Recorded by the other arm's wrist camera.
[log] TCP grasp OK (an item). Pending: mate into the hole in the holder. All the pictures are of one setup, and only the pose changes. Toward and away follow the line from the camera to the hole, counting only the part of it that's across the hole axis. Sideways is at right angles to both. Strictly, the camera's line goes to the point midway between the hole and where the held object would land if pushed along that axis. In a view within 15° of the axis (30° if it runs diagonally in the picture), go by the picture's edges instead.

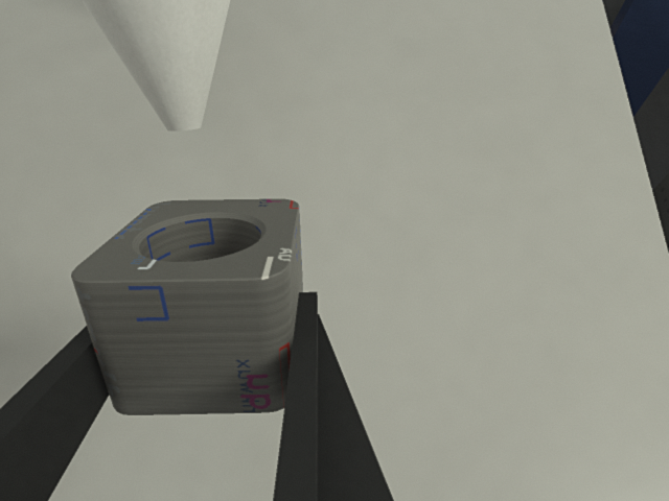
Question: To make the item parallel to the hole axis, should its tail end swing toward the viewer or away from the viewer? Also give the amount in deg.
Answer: toward, 2 degrees
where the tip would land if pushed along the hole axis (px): (200, 233)

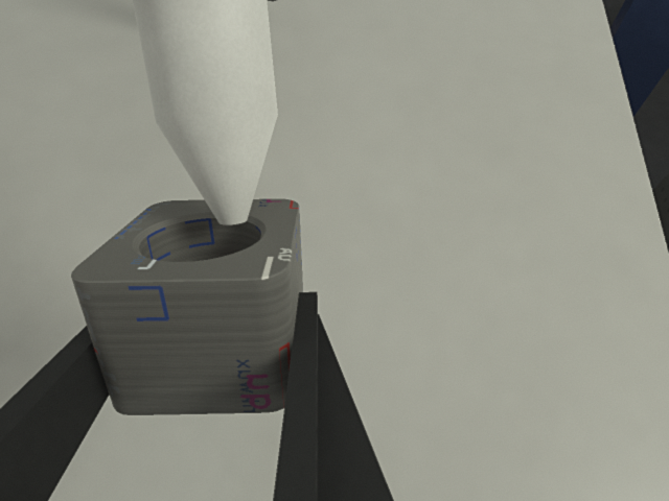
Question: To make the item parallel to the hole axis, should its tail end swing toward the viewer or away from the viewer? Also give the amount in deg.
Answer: toward, 7 degrees
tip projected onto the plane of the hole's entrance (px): (233, 224)

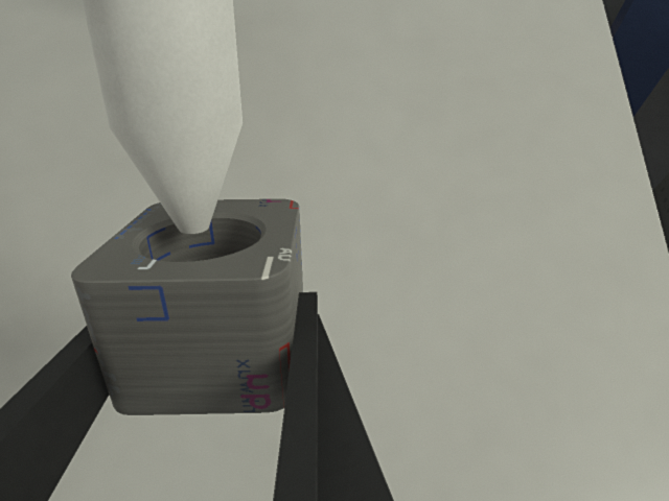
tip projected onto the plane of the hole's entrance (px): (194, 229)

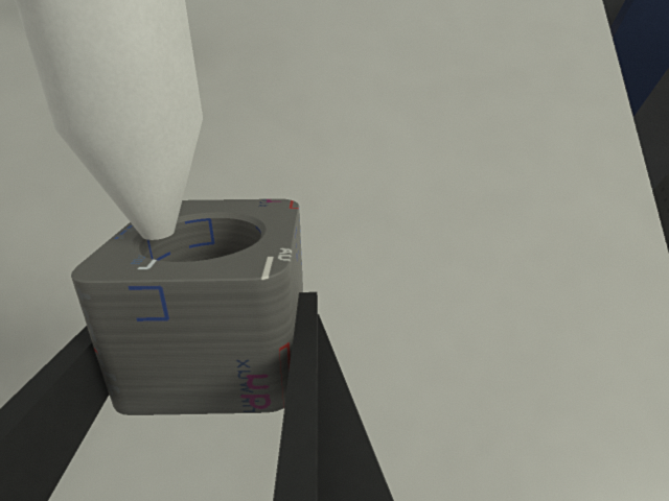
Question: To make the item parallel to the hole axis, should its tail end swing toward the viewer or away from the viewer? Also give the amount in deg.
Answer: 0 degrees
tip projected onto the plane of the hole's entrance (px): (159, 239)

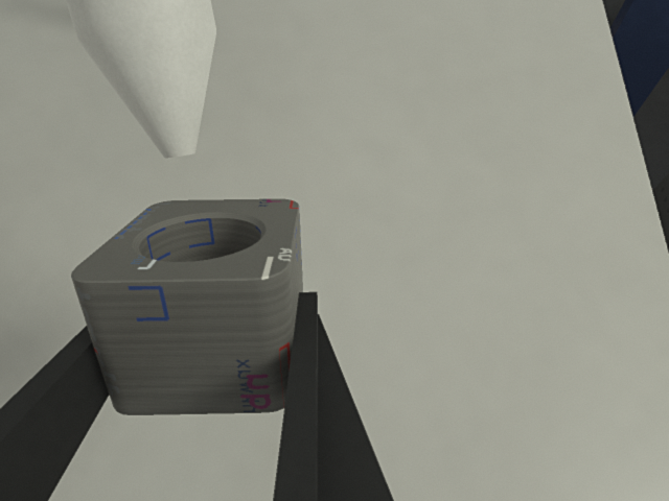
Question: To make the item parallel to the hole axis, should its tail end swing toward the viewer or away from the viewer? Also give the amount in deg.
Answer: toward, 8 degrees
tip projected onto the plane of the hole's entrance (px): (191, 226)

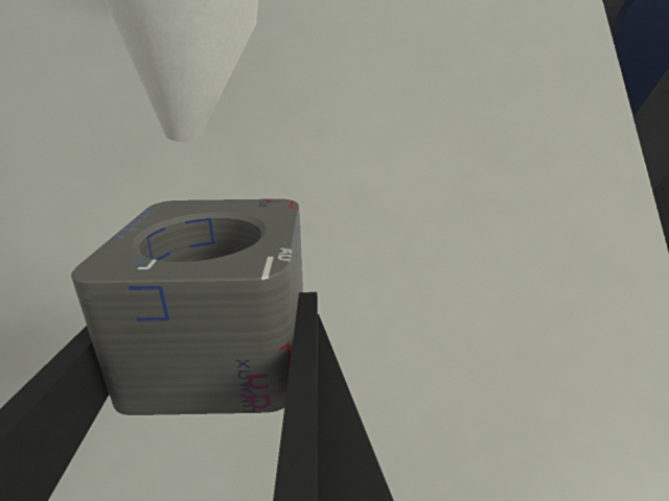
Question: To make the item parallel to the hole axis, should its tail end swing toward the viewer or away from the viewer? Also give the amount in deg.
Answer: away, 7 degrees
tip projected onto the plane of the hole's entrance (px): (197, 231)

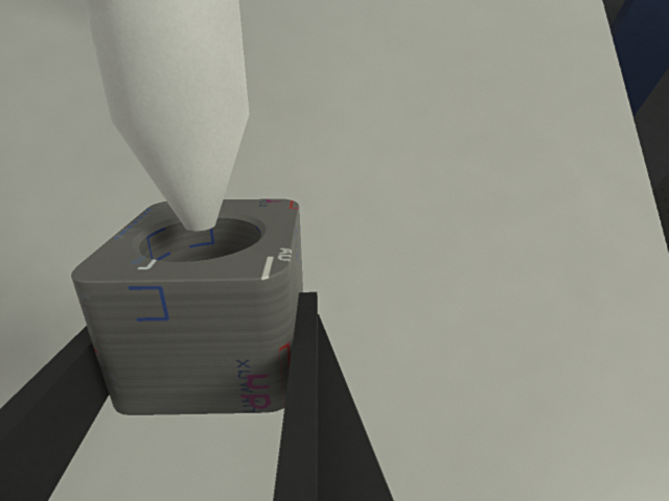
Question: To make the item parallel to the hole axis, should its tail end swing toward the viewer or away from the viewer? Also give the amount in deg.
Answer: 0 degrees
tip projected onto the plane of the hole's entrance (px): (201, 233)

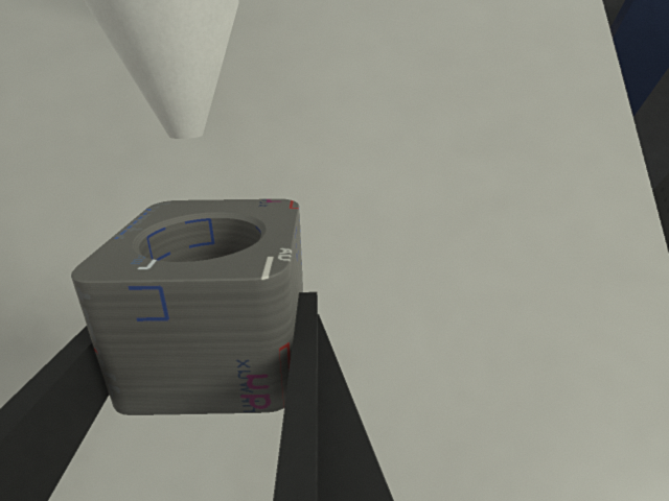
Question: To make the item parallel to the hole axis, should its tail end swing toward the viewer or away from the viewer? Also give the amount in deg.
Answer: 0 degrees
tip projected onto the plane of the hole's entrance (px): (201, 233)
